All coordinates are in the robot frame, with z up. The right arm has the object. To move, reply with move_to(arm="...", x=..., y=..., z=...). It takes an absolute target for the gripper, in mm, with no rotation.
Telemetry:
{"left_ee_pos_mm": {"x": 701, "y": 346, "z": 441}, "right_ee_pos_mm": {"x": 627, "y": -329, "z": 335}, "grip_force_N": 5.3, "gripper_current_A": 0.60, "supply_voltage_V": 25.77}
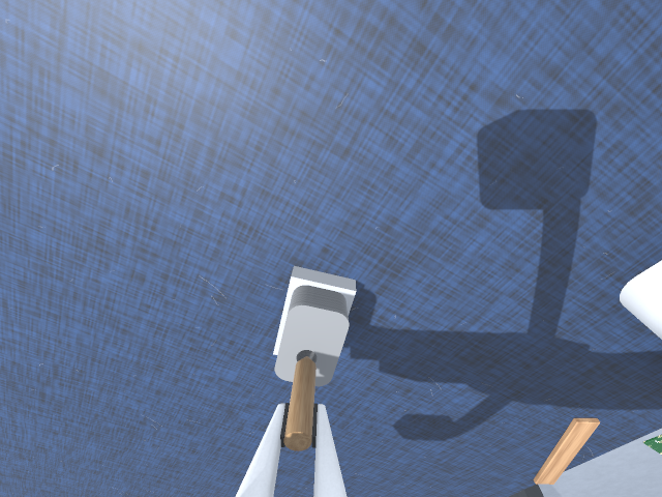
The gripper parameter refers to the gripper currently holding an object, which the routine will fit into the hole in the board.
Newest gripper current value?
0.60 A
